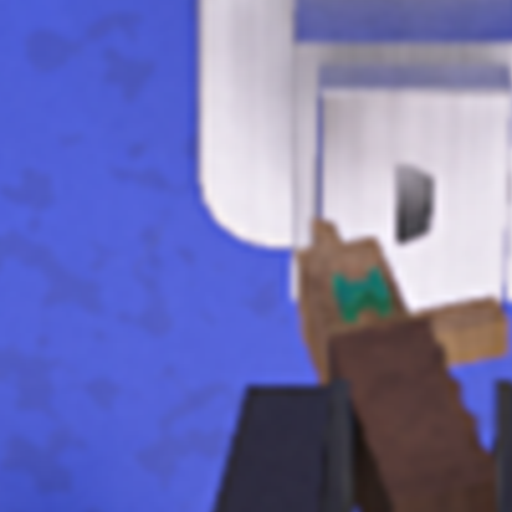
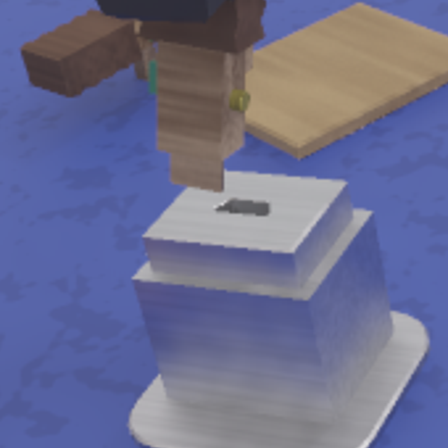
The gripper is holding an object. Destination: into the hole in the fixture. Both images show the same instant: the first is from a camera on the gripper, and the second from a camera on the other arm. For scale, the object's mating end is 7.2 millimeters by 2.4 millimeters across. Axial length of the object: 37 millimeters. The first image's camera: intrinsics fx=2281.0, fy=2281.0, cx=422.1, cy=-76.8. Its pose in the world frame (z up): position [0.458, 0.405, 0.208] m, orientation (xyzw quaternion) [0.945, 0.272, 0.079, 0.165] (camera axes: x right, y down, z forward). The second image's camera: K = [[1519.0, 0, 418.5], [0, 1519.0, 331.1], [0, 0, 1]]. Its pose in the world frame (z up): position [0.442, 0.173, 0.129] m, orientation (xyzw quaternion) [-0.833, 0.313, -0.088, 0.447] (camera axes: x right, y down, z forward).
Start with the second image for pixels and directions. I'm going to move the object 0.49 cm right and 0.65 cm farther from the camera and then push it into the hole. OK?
No. Swing the object's rear end 14° left and 6° closer to the camera, pivoting on its tip. Roll it 4° clockwise, as seen from its rear end. Then make that move, and guide it straight in.
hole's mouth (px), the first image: (414, 205)
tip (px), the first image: (323, 247)
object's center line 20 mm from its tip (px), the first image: (384, 399)
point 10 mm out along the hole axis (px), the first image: (420, 260)
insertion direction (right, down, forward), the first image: [-0.06, -0.35, 0.93]
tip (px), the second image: (200, 185)
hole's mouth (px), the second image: (245, 206)
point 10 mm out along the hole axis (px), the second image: (229, 140)
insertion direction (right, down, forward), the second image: [0.13, 0.80, 0.58]
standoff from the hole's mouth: 0.82 cm
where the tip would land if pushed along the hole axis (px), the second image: (214, 240)
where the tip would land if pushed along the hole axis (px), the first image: (321, 201)
